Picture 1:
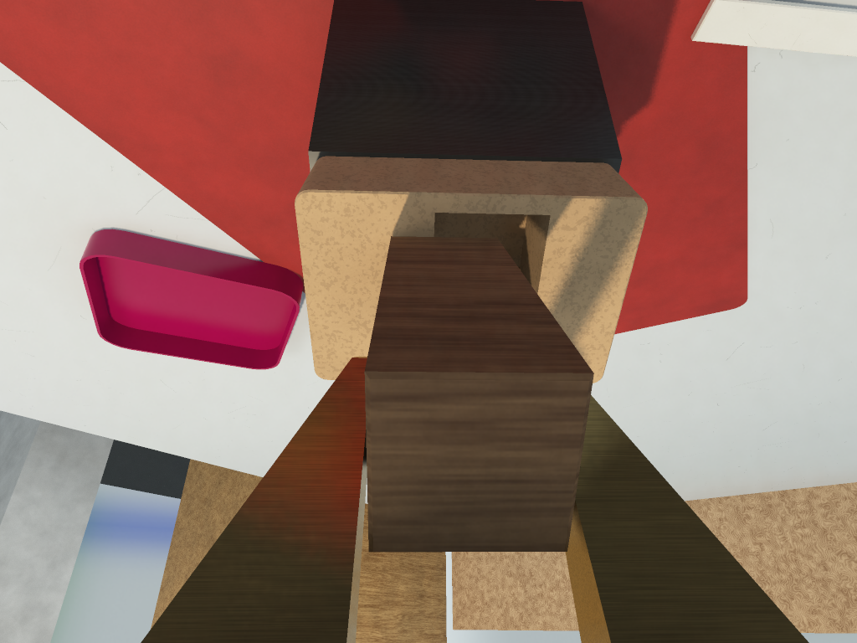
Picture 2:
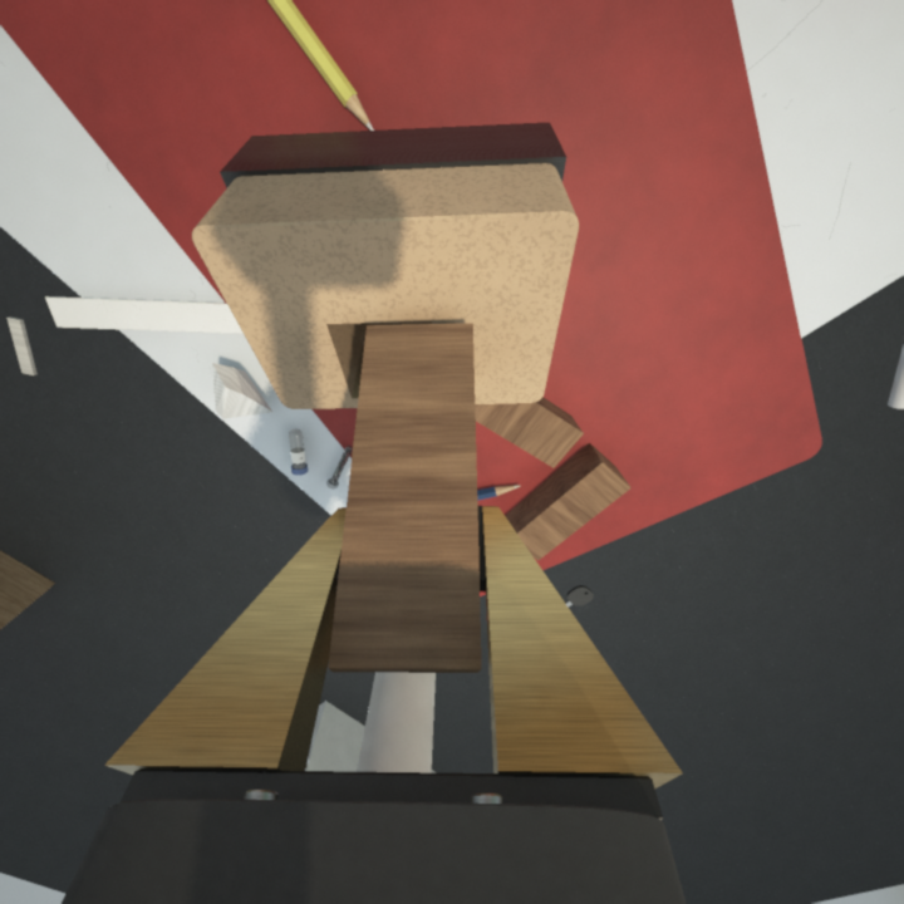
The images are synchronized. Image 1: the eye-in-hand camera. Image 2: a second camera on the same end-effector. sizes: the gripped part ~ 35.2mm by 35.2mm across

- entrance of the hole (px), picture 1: (487, 265)
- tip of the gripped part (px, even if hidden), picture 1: (442, 287)
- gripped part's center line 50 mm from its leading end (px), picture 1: (452, 345)
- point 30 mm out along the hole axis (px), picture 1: (497, 312)
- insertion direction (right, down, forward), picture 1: [-0.01, -0.55, 0.83]
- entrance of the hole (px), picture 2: (387, 363)
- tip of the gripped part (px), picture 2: (425, 355)
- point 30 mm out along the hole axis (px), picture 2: (379, 421)
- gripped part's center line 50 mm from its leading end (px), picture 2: (420, 483)
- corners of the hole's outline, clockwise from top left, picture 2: (326, 324), (431, 320), (438, 396), (351, 398)
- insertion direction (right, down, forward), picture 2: [0.00, -0.80, 0.60]
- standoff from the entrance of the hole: 4.1 mm
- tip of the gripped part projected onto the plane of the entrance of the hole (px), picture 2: (425, 348)
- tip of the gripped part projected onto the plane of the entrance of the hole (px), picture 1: (442, 281)
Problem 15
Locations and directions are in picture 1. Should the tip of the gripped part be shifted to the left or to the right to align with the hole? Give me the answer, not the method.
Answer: right
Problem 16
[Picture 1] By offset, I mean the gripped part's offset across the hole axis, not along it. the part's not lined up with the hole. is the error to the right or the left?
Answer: to the left
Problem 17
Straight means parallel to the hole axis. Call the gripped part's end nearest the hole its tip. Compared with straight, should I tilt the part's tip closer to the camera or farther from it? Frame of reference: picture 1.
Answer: Closer to the camera.
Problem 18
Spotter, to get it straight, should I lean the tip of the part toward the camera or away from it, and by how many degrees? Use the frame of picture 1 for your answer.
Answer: Toward the camera, 12°
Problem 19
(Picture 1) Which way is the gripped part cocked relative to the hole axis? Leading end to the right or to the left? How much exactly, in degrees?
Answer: left, 3°
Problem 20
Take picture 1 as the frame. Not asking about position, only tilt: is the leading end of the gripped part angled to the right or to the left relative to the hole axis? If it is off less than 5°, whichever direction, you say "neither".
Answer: neither
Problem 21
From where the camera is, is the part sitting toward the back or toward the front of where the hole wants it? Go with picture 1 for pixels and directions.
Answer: back
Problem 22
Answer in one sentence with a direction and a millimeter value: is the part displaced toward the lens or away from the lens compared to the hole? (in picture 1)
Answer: It is displaced 3.8 mm away from the lens.
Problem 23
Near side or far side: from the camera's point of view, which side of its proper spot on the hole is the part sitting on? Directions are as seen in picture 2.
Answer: Near side
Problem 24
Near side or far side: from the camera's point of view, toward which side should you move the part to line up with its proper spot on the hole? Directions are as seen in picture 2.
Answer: Far side
